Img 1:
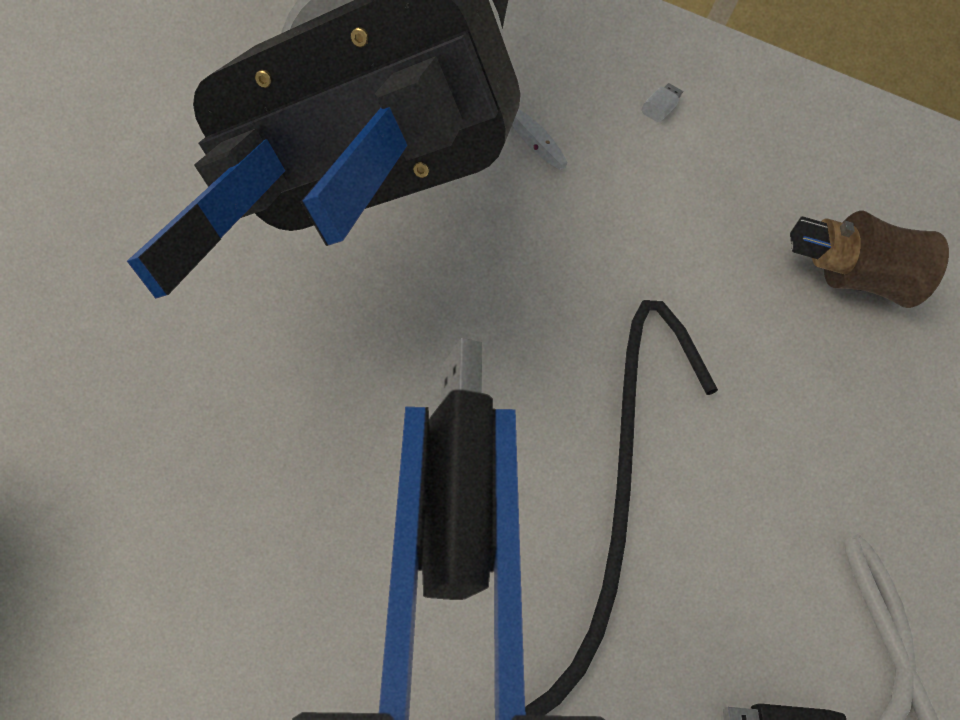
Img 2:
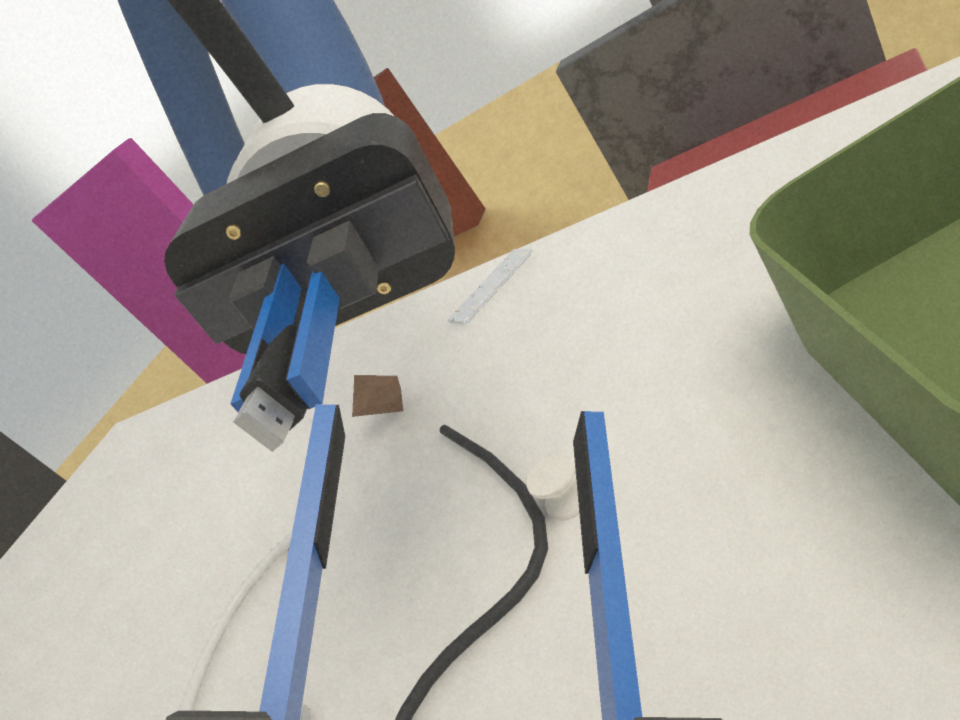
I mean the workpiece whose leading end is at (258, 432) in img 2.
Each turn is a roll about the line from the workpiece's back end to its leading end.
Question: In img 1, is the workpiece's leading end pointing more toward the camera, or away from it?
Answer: Away
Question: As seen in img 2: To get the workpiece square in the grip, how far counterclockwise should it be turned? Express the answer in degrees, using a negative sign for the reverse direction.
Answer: -19
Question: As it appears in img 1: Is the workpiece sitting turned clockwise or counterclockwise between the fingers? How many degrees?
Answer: Clockwise, 19°
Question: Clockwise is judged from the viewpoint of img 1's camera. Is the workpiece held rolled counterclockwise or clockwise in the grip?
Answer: Clockwise
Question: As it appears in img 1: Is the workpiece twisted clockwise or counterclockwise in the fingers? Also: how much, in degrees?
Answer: Clockwise, 19°
